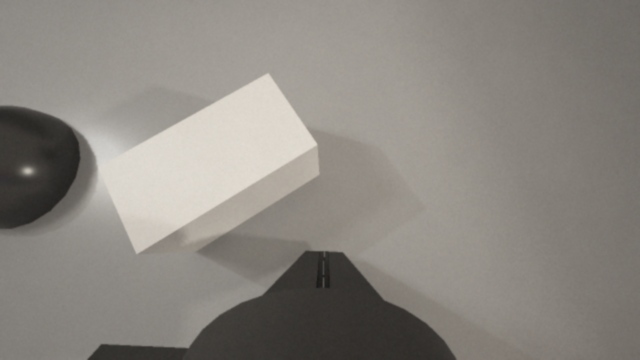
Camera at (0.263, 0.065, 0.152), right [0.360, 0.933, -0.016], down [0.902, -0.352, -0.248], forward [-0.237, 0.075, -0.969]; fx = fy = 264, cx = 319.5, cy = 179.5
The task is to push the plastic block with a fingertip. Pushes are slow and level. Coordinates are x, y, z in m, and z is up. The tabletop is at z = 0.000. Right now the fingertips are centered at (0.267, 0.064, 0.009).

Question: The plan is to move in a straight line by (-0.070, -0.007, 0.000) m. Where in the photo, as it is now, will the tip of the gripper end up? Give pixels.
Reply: (269, 142)

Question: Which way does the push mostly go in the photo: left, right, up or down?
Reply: up

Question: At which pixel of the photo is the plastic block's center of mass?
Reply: (227, 171)

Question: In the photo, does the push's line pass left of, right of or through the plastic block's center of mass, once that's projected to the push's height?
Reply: Right of it

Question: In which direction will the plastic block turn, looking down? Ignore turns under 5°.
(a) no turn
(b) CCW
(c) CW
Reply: b

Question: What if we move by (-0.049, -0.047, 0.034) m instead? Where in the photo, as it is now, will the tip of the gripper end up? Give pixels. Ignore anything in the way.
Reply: (180, 187)

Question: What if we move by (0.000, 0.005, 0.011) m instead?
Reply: (333, 252)

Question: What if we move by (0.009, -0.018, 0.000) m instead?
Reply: (298, 286)

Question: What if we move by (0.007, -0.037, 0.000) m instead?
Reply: (260, 296)
